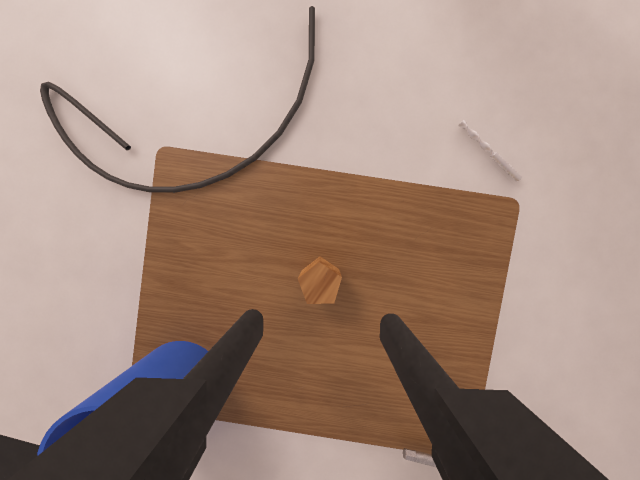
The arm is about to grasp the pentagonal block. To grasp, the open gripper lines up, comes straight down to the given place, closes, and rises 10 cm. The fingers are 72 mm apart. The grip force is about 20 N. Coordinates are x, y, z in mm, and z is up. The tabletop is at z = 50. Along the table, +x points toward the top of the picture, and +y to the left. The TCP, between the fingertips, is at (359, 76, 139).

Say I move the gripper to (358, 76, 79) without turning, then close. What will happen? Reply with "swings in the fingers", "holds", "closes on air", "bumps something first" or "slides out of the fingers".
holds

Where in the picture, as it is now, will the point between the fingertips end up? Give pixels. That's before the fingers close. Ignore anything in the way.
(322, 300)
